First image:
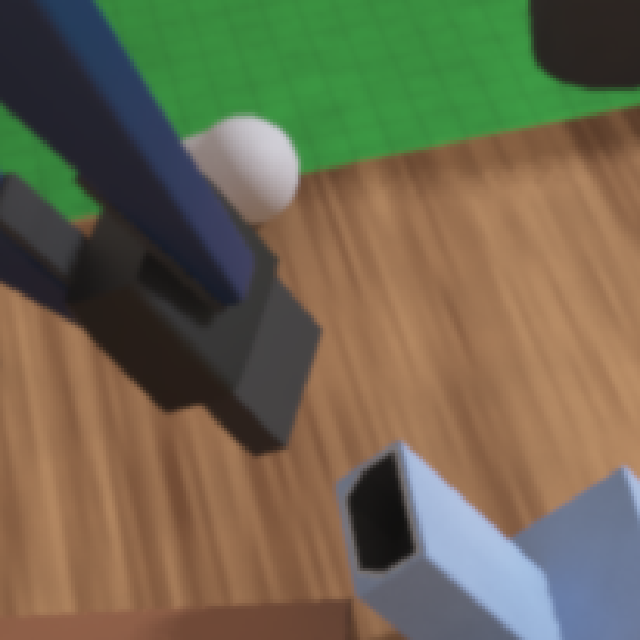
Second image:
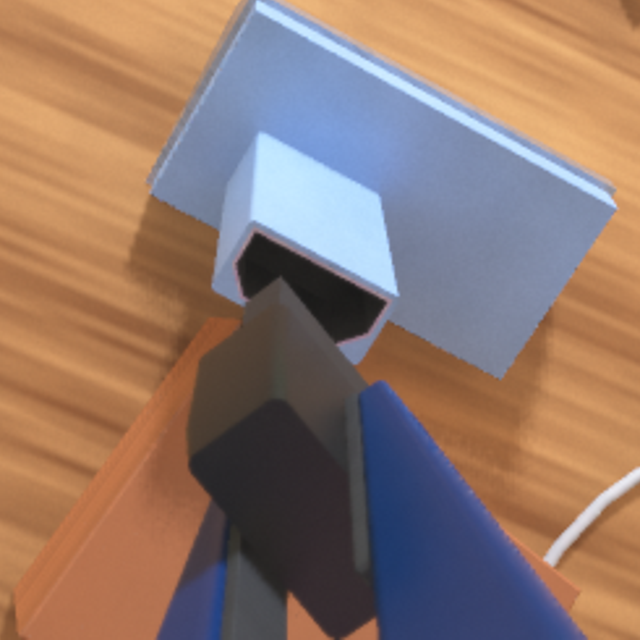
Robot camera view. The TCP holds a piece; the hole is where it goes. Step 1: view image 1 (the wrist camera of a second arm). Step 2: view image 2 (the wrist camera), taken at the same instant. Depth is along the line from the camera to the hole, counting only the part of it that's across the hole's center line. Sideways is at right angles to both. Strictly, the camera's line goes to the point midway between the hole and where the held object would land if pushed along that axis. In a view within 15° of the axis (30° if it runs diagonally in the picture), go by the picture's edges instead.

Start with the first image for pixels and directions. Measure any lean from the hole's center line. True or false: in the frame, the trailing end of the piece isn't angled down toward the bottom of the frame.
True
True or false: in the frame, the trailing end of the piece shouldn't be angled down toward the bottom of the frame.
False
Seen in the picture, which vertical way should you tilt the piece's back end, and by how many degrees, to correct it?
Down, 5°
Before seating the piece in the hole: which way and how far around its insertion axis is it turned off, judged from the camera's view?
clockwise 22°
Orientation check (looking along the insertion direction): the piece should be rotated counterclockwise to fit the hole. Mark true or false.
True
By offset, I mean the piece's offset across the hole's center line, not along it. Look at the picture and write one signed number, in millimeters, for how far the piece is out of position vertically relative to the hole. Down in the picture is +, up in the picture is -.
-3.9 mm
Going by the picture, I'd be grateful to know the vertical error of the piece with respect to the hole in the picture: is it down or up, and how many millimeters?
Up, 3.9 mm
